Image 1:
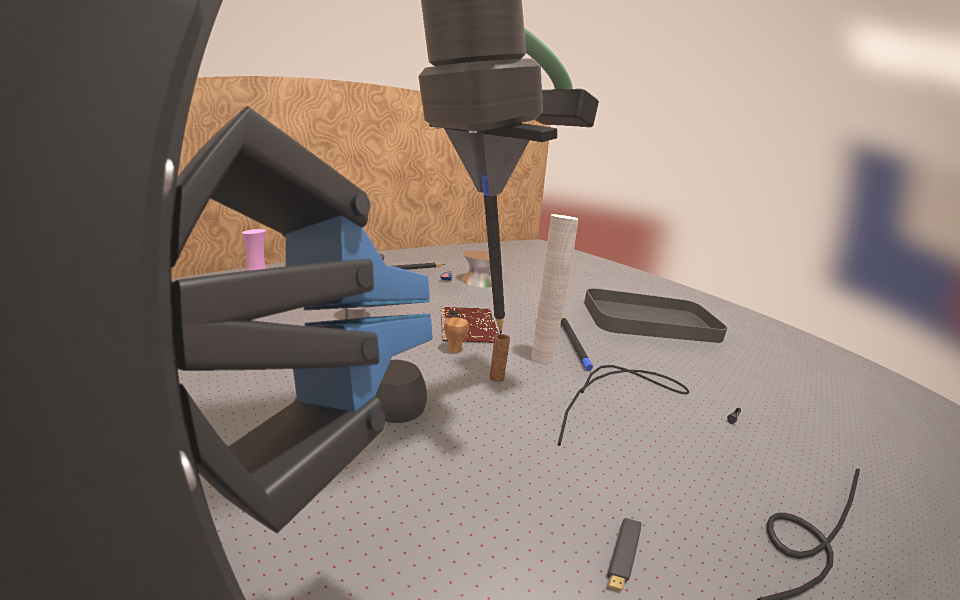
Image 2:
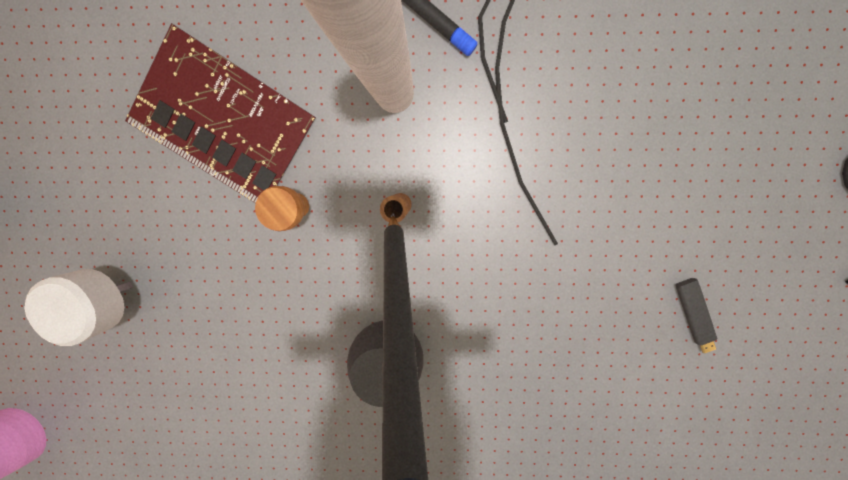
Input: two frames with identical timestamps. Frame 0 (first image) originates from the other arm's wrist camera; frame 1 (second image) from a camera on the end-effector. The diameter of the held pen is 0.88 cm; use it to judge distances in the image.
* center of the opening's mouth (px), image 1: [502, 337]
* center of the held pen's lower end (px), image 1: [500, 334]
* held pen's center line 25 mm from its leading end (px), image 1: [499, 312]
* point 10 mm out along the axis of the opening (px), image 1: [503, 326]
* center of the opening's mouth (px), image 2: [393, 209]
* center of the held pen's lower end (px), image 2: [392, 214]
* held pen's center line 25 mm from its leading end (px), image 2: [394, 237]
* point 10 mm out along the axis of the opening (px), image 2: [391, 211]
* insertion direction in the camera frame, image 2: [0.04, -0.16, 0.99]
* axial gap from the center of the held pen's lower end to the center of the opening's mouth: 2.9 mm
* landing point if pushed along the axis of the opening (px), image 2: [393, 213]
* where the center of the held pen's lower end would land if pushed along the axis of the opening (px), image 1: [500, 337]

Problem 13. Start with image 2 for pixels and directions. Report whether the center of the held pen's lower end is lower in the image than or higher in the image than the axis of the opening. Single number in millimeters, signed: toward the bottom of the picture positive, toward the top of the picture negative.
2.1

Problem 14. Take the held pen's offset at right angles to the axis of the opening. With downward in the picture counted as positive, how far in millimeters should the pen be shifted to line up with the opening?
-2.1 mm

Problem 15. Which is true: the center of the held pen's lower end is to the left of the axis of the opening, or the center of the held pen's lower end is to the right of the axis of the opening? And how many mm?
0.1 mm right

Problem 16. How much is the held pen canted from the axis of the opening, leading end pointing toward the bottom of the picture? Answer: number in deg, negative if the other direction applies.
-19

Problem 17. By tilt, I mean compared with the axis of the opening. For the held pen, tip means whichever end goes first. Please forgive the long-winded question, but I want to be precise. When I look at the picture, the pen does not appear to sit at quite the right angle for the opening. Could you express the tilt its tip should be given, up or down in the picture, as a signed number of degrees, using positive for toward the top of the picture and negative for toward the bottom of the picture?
-19°

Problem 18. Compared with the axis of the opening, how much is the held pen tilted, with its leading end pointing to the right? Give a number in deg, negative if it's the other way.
-7

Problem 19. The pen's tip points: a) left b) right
a
